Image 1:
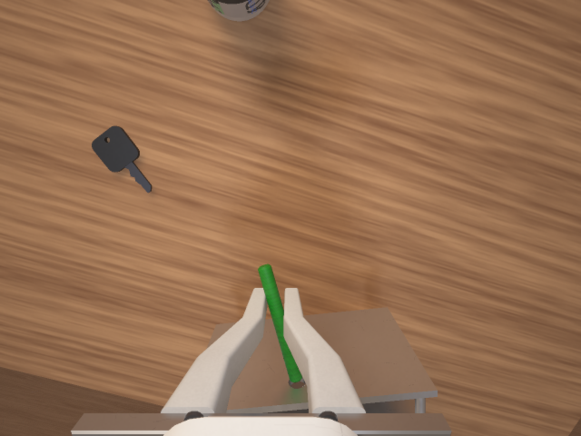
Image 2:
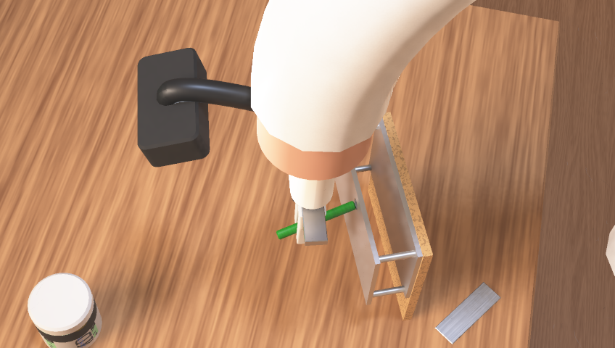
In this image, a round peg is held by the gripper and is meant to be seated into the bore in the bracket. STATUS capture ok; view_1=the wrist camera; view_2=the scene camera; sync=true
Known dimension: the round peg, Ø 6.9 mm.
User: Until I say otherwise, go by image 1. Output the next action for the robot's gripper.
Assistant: Tilt the round peg's rear end 8.5° right and 10.1° closer to the camera, pivoting on its tip. Move the round peg 0.7 mm closer to the camera. Then slide it straight in.
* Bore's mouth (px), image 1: (297, 381)
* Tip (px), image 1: (296, 379)
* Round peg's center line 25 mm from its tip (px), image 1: (283, 332)
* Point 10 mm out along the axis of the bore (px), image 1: (295, 364)
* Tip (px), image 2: (354, 204)
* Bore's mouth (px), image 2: (355, 203)
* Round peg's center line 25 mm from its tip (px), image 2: (322, 217)
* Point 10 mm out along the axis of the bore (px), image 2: (342, 205)
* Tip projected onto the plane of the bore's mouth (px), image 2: (355, 204)
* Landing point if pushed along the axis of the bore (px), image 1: (296, 380)
